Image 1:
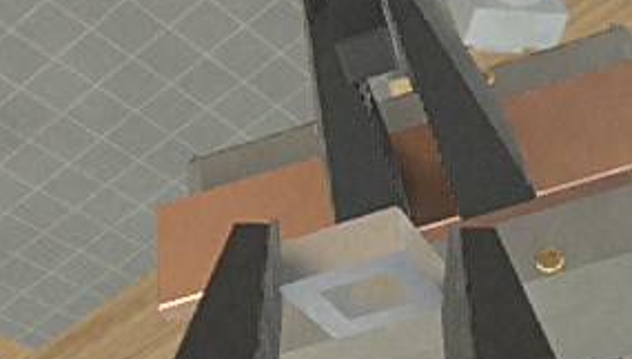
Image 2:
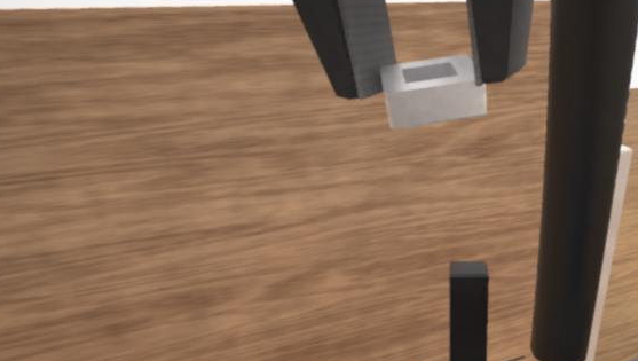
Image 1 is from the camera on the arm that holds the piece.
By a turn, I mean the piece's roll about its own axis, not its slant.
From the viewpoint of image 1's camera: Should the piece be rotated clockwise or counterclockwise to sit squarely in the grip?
Clockwise
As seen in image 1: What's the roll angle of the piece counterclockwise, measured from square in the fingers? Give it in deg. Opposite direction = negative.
25.3
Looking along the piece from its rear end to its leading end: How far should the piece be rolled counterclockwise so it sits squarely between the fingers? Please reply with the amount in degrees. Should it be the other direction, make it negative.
-25.3
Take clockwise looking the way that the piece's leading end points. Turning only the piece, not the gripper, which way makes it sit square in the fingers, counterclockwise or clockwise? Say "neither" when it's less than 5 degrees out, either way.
Clockwise
